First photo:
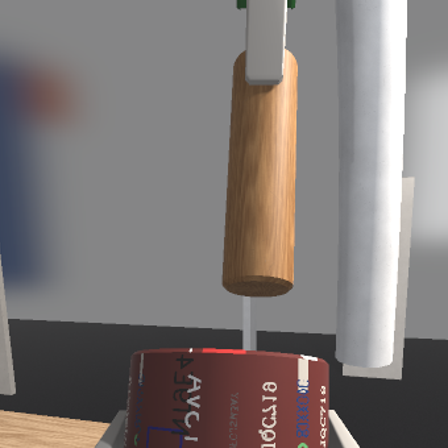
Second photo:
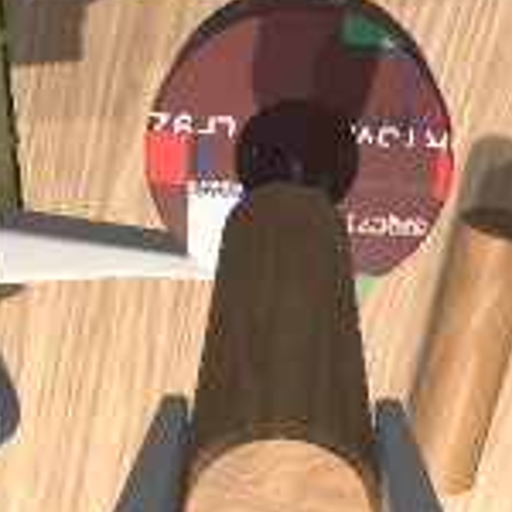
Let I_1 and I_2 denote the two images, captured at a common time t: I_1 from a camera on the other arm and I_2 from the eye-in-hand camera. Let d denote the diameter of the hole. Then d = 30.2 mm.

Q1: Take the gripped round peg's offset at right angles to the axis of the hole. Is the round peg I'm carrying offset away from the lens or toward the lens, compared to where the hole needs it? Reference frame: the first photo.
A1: It's offset toward the lens.
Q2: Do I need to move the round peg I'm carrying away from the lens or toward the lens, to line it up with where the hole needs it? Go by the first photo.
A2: I need to move it away from the lens.
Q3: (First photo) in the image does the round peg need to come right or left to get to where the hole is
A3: left
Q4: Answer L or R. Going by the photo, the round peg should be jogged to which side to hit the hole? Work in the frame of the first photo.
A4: L
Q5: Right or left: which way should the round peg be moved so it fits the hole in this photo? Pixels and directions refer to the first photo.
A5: left
